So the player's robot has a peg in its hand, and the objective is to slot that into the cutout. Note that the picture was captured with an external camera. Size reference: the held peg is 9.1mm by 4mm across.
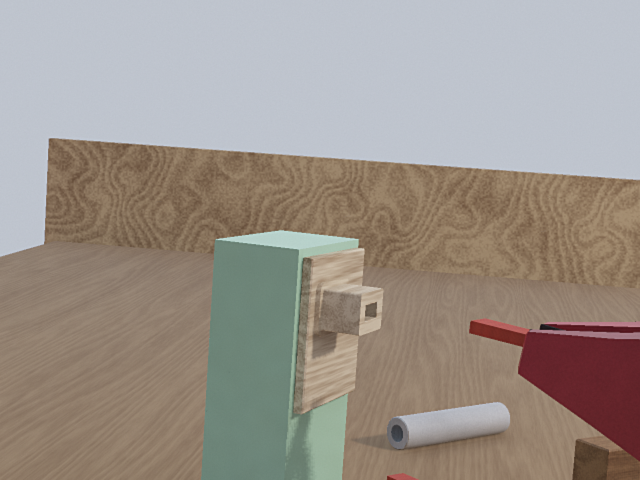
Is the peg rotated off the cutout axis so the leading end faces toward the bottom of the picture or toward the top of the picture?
up

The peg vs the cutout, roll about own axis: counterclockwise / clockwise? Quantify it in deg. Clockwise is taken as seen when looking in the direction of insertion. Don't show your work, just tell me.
1° clockwise

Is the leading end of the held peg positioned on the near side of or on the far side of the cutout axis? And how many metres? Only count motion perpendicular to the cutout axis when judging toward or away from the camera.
0.003 m to the far side

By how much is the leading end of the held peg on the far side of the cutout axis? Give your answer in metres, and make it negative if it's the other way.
0.003

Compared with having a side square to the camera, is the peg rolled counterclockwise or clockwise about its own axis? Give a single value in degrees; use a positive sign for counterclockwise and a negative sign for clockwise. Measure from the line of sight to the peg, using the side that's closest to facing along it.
12

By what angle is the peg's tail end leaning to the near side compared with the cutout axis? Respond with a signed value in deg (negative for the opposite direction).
11

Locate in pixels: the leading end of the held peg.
(476,325)

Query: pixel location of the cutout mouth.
(371,311)

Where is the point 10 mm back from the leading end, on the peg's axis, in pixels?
(503,332)

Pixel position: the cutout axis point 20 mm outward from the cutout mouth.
(429,319)

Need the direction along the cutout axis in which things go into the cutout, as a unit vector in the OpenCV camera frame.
[-0.91, -0.10, 0.41]

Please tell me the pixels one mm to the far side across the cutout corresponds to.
1.1

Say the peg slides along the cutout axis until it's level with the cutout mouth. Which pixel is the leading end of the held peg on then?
(374,311)
